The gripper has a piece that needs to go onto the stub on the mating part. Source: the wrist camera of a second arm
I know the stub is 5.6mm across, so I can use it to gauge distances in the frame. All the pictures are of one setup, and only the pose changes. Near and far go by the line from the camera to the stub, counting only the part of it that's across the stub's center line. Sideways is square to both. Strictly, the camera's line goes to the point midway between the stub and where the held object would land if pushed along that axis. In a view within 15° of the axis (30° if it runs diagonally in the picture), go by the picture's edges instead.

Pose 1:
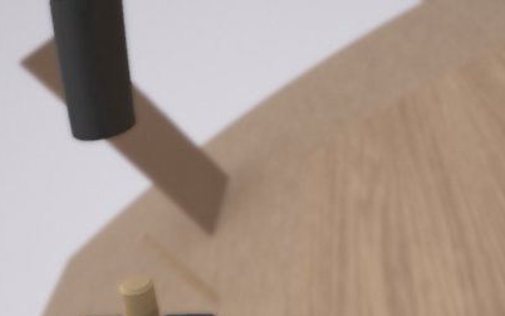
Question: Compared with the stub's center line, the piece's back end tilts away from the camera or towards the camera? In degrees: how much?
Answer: towards, 9°
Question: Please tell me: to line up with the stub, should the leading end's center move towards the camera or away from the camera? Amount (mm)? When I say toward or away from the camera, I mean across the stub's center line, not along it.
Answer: towards, 10.6 mm
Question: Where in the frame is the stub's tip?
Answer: (135, 282)

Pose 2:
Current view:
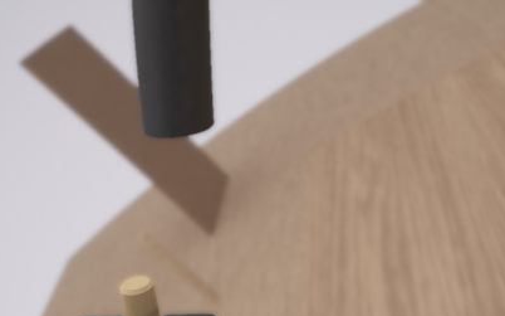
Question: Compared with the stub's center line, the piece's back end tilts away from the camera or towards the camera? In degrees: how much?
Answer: towards, 3°
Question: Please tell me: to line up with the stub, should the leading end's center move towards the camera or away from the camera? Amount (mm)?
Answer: towards, 2.7 mm
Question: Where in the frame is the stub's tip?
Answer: (135, 282)

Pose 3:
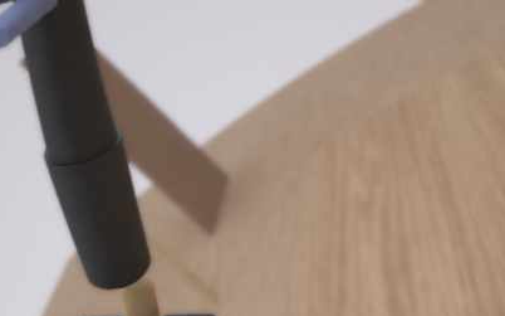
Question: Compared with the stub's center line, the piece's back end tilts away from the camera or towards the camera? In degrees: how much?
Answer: towards, 15°
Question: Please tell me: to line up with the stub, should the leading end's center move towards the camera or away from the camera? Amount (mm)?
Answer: away, 0.4 mm
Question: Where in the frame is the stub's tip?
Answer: (135, 282)

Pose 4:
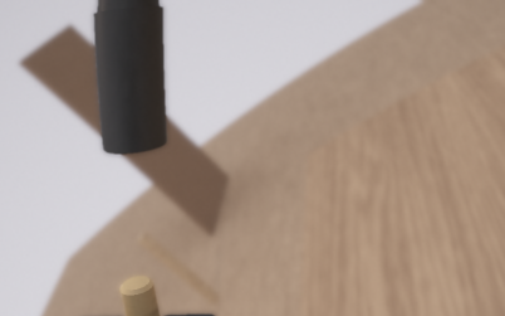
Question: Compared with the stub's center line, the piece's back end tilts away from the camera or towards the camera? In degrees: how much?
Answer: away, 1°
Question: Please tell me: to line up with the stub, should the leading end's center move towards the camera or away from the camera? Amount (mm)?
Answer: towards, 9.7 mm
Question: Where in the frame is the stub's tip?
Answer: (135, 282)

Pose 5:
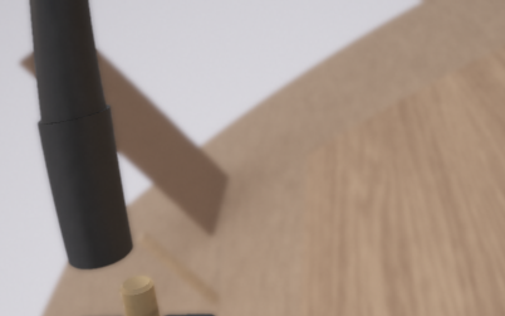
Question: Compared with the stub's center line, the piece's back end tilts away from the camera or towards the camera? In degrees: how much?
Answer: 0°
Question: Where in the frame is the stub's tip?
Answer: (135, 282)

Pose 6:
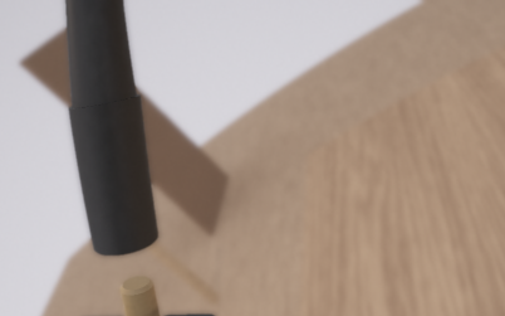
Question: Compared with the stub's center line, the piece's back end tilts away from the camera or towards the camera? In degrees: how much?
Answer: away, 3°
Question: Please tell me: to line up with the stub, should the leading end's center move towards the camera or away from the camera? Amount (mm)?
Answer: towards, 1.3 mm
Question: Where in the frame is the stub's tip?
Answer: (135, 282)

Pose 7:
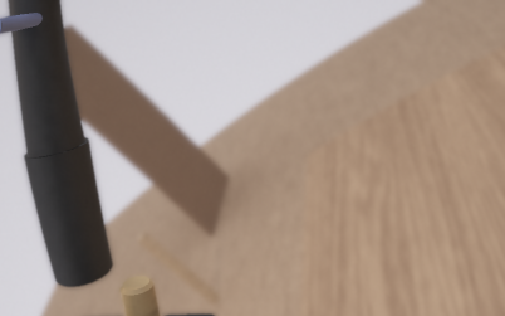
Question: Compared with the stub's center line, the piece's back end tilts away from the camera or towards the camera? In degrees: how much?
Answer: 0°
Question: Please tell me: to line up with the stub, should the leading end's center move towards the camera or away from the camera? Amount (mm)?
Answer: towards, 8.2 mm
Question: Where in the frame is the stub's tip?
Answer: (135, 282)
